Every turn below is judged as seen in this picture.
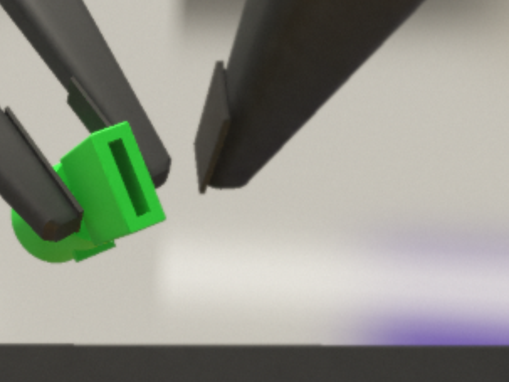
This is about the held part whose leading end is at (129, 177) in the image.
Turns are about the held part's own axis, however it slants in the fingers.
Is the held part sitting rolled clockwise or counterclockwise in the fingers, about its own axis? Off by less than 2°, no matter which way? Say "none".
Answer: clockwise
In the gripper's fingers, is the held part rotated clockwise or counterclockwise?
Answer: clockwise
